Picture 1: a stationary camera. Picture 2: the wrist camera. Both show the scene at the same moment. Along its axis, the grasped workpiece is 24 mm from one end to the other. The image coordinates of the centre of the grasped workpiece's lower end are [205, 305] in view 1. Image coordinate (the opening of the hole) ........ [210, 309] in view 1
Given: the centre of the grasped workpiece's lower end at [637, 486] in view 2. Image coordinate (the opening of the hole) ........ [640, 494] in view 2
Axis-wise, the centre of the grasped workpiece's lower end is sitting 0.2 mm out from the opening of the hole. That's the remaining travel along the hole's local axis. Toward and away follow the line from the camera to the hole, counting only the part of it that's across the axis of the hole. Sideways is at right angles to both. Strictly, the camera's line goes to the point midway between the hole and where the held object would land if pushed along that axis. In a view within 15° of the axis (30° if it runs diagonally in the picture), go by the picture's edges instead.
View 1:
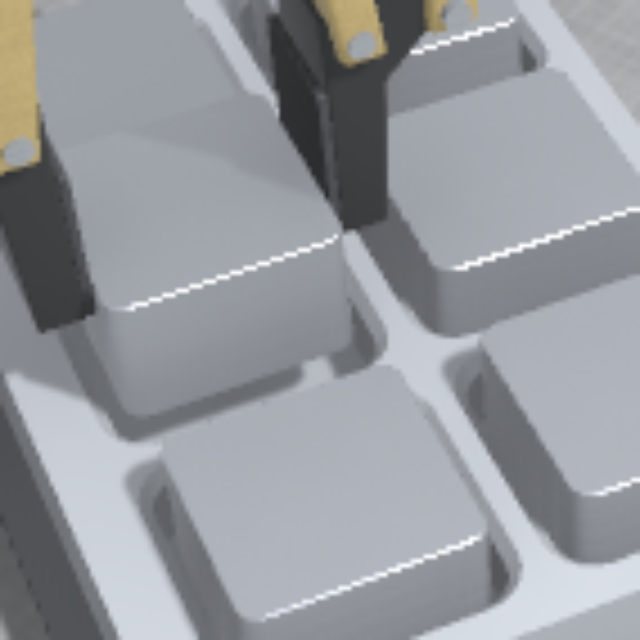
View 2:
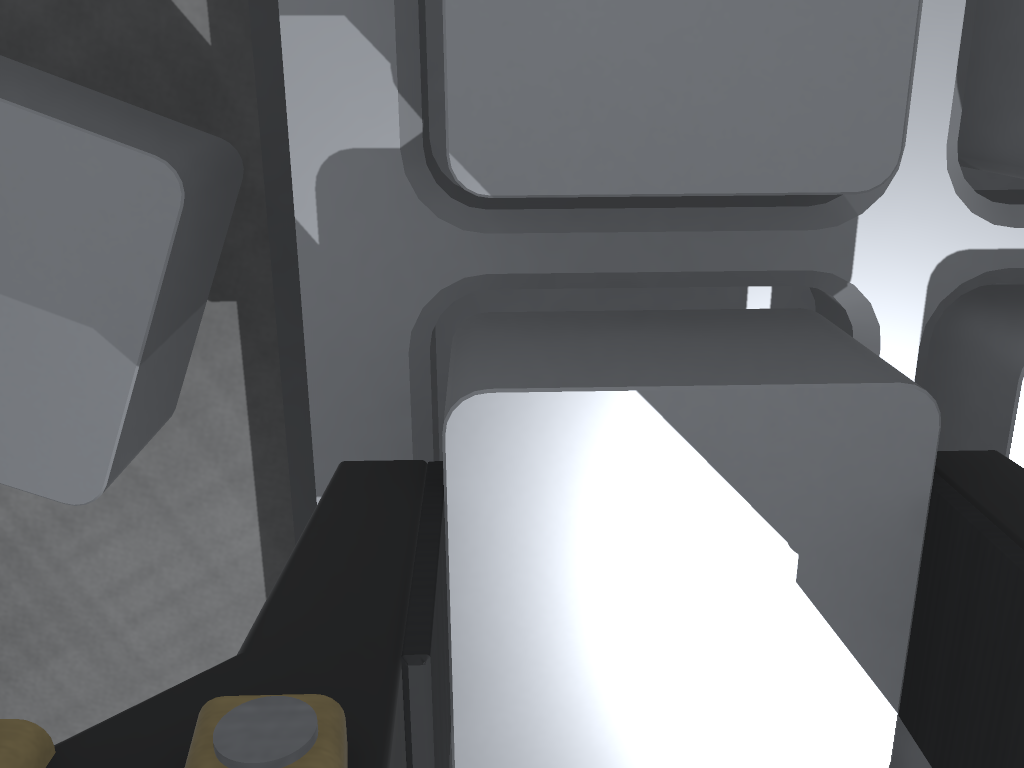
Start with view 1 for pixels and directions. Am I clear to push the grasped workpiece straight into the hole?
Yes. It's lined up and straight, so push it straight in.
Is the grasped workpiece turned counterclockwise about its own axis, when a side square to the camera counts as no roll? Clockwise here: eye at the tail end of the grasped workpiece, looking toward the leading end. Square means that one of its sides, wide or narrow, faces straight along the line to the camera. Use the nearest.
yes
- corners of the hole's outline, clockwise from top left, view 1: [38, 265], [288, 184], [387, 354], [123, 445]
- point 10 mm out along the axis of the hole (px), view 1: [202, 264]
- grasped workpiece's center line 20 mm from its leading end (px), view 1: [190, 214]
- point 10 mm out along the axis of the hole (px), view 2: [656, 538]
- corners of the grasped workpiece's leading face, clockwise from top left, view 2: [450, 312], [835, 307], [800, 639], [459, 647]
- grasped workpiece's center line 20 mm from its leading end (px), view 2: [674, 585]
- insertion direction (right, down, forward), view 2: [-0.03, -0.31, 0.95]
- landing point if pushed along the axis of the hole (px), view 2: [636, 485]
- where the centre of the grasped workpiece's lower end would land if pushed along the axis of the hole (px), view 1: [205, 306]
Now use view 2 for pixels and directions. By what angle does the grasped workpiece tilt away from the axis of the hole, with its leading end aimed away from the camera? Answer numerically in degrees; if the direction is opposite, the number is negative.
0
